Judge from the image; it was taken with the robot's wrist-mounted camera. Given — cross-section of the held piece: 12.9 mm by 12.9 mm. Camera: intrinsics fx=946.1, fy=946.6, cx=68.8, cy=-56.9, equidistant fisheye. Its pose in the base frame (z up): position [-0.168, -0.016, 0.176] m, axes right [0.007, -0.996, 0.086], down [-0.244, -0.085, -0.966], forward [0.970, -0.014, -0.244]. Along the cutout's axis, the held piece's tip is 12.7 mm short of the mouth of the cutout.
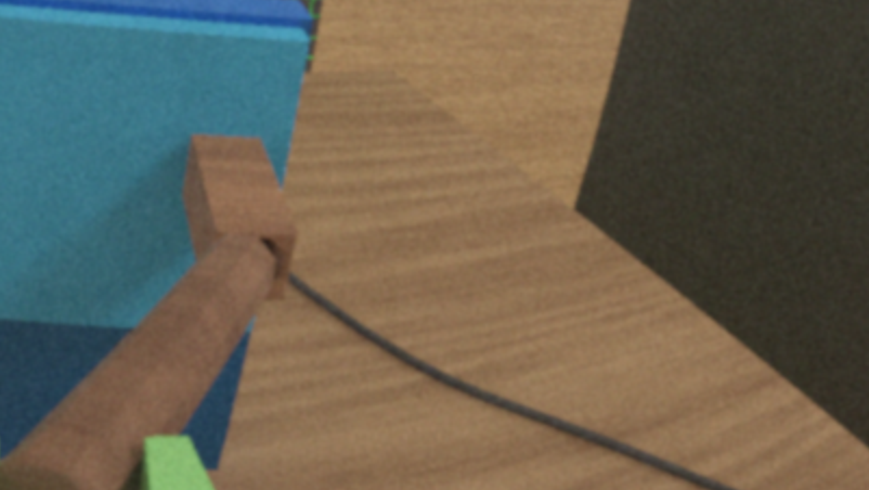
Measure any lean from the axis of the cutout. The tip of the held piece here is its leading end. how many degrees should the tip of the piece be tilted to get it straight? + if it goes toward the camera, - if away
+21°
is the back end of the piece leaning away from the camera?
no
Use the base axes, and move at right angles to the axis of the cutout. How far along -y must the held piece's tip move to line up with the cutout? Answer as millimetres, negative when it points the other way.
6
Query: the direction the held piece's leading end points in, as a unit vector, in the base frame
[0.89, -0.40, -0.21]
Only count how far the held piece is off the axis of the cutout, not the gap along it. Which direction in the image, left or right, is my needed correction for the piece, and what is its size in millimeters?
Right, 2 mm
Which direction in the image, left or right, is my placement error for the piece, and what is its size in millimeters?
Left, 2 mm
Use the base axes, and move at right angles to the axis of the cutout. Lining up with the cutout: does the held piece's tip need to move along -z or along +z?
-z
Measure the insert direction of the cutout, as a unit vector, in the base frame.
[1.00, 0.00, 0.00]
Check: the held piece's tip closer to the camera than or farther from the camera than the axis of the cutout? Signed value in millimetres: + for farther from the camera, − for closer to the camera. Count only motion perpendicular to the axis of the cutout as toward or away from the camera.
-10
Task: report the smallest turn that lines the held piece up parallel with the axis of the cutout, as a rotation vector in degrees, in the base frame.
[0, -13, 24]
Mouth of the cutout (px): (250, 267)
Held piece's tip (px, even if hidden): (240, 266)
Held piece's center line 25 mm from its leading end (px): (206, 312)
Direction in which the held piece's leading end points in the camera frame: [0.39, 0.02, 0.92]
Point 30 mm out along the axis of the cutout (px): (277, 359)
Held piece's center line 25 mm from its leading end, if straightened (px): (263, 349)
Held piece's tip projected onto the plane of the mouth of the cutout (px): (230, 231)
